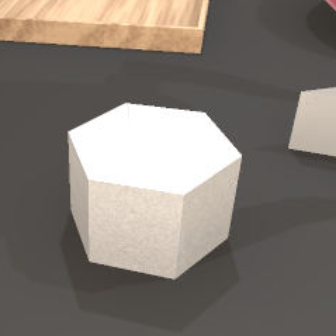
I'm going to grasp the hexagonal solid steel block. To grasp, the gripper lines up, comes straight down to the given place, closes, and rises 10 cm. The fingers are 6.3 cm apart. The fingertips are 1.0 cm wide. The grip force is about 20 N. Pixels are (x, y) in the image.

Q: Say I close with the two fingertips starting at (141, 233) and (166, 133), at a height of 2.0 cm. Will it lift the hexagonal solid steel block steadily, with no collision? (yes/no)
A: yes
